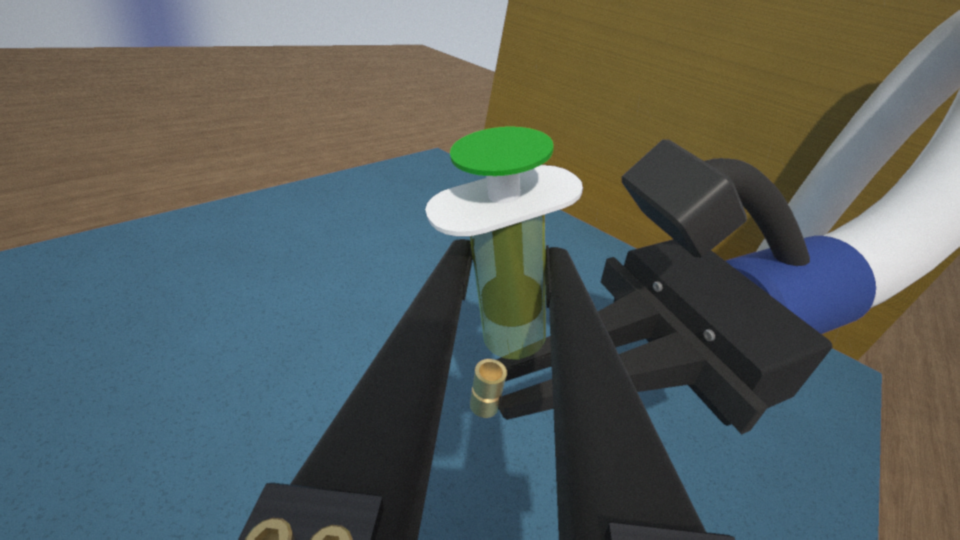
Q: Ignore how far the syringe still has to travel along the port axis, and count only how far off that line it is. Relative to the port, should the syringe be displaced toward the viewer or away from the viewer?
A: Toward the viewer
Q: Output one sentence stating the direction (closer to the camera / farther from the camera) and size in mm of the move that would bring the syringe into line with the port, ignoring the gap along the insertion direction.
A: Move it 4 mm closer to the camera.
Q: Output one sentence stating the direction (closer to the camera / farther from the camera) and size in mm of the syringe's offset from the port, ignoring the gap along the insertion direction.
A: The syringe is 4 mm farther from the camera.
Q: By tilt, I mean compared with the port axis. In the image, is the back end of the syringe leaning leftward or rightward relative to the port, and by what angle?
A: Leftward, 11°
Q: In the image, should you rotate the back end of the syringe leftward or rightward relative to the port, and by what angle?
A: Rightward, 11°
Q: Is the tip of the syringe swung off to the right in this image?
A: Yes.
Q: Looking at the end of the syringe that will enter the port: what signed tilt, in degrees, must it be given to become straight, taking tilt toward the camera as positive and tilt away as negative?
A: 4°
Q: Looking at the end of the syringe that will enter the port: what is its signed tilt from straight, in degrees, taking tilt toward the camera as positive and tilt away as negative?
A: -4°
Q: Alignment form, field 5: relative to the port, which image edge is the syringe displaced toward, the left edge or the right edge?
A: Right edge
